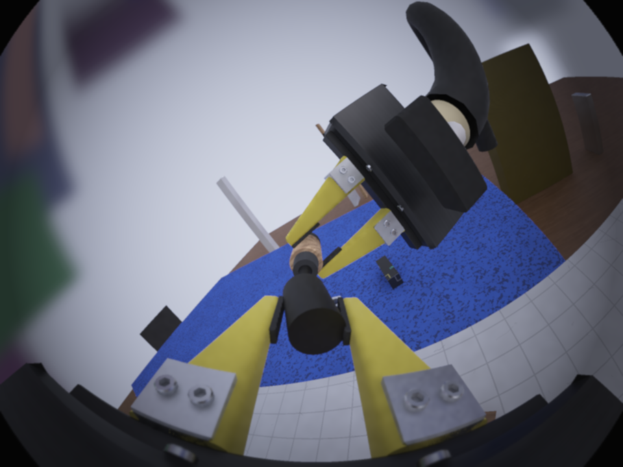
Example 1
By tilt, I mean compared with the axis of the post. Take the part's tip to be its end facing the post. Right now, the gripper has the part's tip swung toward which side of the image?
Left
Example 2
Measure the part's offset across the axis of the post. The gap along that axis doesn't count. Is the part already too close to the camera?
Yes
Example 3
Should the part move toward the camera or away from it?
away
